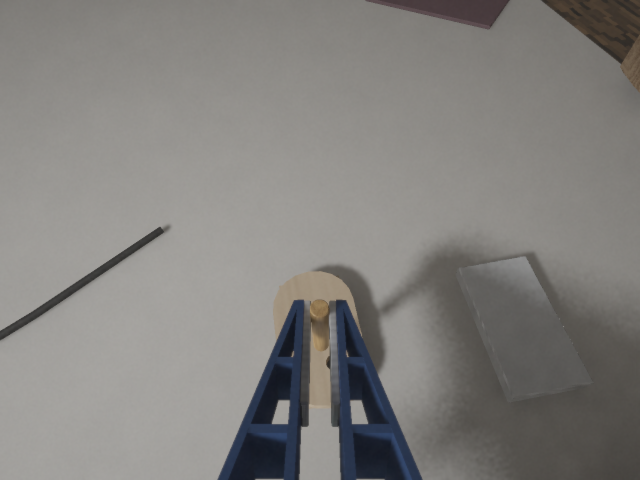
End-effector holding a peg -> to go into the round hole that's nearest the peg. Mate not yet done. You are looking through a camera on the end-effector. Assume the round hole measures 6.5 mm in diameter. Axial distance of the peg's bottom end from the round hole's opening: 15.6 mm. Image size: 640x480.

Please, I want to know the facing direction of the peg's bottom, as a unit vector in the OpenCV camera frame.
[0.02, 0.51, 0.86]
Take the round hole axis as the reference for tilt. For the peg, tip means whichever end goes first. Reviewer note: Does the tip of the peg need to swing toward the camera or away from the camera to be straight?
The tip needs to swing 4° toward the camera.
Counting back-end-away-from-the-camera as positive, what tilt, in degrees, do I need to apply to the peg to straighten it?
4 degrees
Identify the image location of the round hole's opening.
(334, 362)
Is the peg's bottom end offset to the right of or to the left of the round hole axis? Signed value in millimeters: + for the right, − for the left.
-3.8
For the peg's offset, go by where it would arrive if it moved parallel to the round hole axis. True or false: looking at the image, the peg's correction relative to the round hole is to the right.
True
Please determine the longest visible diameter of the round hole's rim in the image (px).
17 px
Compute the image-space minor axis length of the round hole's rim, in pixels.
17 px
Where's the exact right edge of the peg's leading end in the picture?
(328, 342)
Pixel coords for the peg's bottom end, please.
(321, 343)
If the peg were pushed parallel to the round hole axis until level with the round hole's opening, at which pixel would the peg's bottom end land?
(323, 358)
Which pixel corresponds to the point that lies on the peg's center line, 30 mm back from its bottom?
(319, 313)
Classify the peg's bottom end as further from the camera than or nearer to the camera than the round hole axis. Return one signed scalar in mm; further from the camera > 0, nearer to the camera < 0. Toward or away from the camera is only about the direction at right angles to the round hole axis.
2.1
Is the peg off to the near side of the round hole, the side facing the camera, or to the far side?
far
